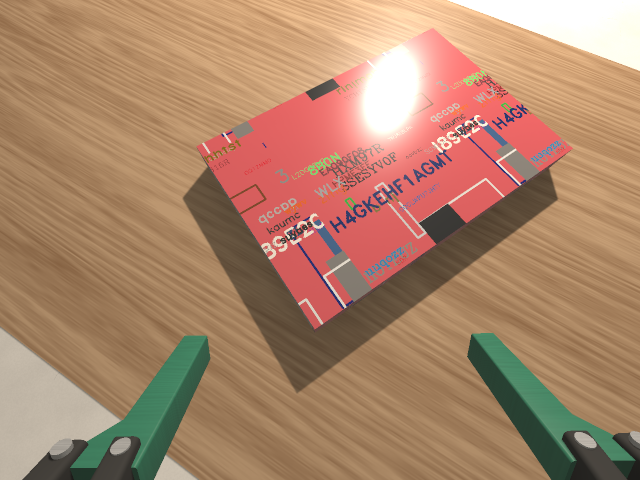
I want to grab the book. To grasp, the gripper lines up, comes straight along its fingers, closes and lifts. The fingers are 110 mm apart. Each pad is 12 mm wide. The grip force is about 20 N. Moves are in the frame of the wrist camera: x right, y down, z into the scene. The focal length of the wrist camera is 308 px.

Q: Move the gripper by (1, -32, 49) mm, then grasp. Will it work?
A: No

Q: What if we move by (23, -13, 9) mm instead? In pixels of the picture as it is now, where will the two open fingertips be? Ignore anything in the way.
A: (266, 311) and (509, 310)

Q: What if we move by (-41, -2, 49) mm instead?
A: (168, 314) and (358, 313)

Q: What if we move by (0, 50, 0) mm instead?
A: (208, 467) and (469, 464)

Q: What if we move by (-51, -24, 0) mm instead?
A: (87, 290) and (348, 288)
